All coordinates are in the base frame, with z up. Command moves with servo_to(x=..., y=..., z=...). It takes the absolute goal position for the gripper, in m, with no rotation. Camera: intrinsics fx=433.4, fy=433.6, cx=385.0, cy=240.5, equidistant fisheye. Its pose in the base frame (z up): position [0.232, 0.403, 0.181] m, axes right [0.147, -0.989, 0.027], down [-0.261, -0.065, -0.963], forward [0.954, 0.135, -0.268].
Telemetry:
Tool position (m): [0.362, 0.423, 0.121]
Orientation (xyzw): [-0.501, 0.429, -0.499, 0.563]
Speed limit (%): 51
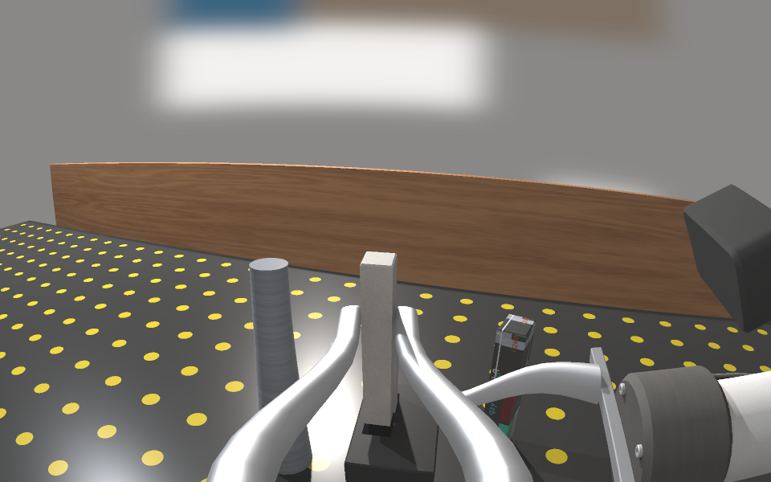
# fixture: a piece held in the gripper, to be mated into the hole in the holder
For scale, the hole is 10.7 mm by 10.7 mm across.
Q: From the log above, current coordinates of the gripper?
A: [0.362, 0.423, 0.121]
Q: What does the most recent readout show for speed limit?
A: 51%
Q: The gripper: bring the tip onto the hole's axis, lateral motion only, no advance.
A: servo_to(x=0.362, y=0.423, z=0.121)
